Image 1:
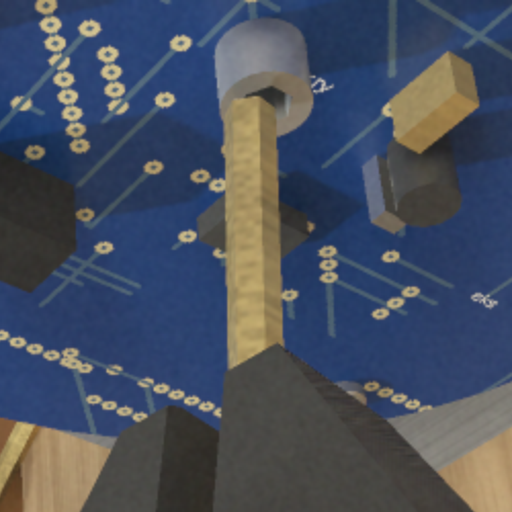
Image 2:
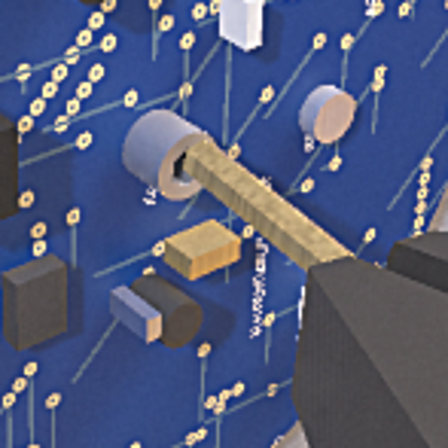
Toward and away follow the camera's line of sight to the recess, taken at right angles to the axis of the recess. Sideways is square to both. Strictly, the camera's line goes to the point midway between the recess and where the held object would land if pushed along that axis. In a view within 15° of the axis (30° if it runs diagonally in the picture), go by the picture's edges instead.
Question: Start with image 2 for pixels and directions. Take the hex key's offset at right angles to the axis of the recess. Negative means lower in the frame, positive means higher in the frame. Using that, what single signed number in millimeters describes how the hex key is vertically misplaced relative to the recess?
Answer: +2 mm

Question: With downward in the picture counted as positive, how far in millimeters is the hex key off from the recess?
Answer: -2 mm

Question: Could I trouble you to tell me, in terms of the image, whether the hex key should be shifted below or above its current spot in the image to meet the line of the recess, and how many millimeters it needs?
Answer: Below, 2 mm

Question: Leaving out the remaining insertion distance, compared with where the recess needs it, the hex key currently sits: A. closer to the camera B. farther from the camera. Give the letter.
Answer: A

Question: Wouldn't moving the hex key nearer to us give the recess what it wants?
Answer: No

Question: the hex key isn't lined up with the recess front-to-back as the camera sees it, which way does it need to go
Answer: back, away from the camera

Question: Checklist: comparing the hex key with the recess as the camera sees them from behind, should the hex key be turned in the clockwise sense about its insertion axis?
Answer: No

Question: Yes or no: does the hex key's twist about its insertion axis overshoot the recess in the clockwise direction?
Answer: Yes

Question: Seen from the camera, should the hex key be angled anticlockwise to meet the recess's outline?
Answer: Yes

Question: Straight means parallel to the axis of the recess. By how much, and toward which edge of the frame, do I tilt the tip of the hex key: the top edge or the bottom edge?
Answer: 4° toward the bottom edge

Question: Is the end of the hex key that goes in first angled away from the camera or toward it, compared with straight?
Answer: away
